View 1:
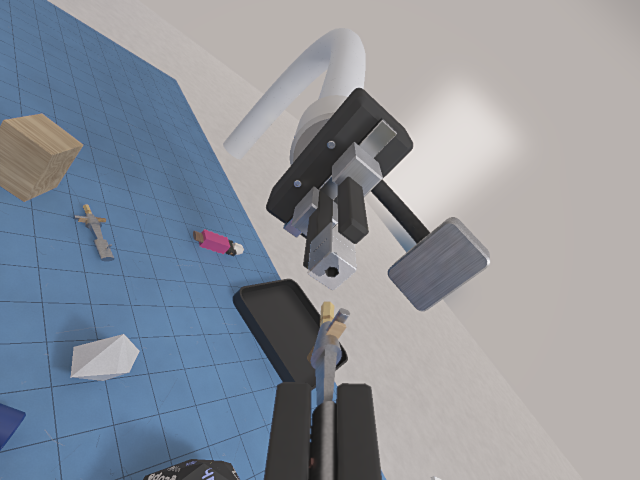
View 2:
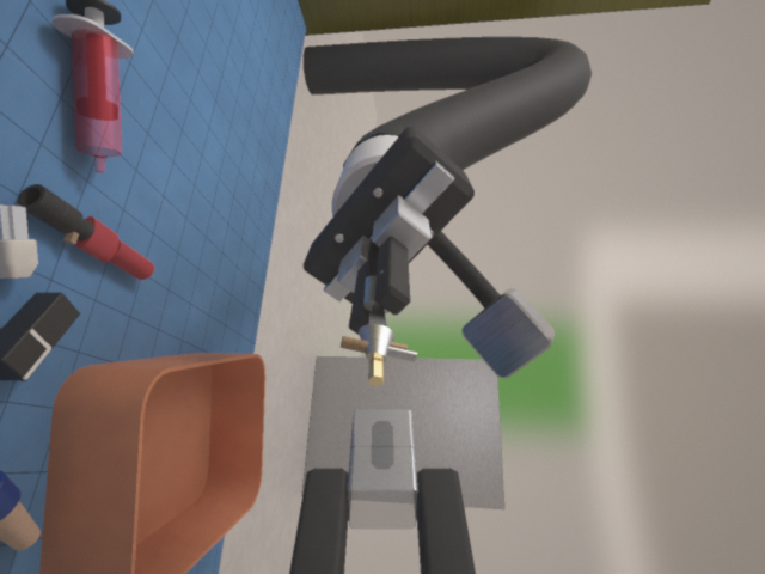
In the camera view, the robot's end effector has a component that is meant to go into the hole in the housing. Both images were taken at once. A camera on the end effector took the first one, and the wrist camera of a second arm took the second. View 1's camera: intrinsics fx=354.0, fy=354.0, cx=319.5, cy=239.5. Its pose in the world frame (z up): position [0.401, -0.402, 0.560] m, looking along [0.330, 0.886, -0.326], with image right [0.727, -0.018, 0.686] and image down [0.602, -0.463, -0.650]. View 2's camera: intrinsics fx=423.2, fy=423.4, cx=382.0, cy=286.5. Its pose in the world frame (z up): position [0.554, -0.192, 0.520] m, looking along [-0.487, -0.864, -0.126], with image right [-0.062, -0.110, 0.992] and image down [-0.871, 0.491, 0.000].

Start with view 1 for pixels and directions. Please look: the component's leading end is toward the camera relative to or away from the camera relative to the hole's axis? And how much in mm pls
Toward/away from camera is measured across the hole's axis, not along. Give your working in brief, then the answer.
View 1: leading end at (327, 305), hole at (331, 272)
View 2: leading end at (375, 381), hole at (382, 427)
Let g be the gap along the axis, d the offset away from view 1's camera, and s the offset to the right in view 1
s ≈ -1.4 mm
In view 1 it looks 12.7 mm out along the axis: 0.62 g + 0.79 d + 0.01 s = 12.7
In view 2 it looks -2.1 mm across the axis (right is positive): -0.77 d + 0.64 s = -2.1
Solving: g = 18.5 mm, d = 1.6 mm
Answer: Away, 1.6 mm
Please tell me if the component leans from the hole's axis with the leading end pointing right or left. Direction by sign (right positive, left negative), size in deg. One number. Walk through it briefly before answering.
Leading end at (327, 305)
50 mm back along its center line: (323, 438)
If it were straight, that would be at (323, 438)
The difference has a component of 0.0 px left
At about 3.79 px/mm, that's 0.0 / 3.79 = 0.0 mm
Its back end leans asin(0.0 / 50) = 0° that way
Answer: 0
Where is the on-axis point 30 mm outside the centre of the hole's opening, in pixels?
(330, 324)
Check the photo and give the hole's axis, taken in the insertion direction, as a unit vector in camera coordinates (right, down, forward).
[0.04, -0.54, 0.84]
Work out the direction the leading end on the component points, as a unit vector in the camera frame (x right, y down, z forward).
[0.04, -0.54, 0.84]
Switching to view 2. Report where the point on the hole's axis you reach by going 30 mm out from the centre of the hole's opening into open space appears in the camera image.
(382, 357)
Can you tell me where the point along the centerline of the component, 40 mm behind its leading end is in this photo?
(377, 311)
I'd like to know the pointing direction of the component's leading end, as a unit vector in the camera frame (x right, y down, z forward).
[0.00, 0.51, -0.86]
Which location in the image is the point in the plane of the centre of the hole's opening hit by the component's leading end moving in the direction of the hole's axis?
(375, 428)
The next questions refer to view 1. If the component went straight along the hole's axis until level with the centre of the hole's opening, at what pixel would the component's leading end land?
(328, 274)
